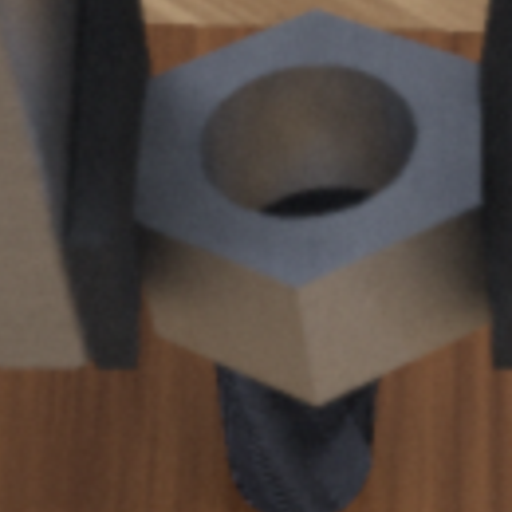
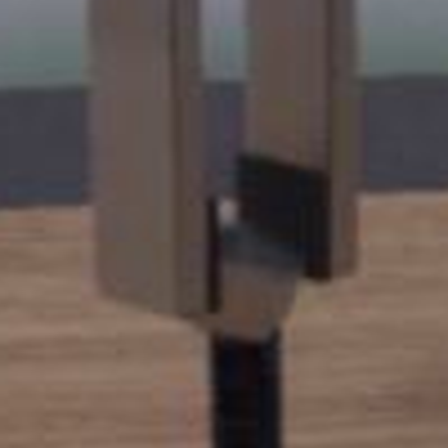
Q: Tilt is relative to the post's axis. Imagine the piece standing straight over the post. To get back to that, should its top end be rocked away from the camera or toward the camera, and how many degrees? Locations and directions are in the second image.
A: Away from the camera, 10 degrees.
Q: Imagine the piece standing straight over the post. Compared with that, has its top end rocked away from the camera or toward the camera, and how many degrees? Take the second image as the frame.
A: Toward the camera, 10 degrees.
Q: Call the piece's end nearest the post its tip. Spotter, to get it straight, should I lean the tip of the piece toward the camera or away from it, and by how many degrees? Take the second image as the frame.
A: Toward the camera, 10°
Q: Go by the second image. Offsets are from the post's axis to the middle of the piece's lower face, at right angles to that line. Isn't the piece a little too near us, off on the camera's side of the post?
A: No
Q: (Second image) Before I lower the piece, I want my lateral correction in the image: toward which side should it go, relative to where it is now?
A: The right.
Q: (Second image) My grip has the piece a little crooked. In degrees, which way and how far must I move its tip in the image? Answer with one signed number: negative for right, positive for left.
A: -16°
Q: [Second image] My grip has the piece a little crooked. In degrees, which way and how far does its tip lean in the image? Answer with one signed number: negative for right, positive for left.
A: 16°
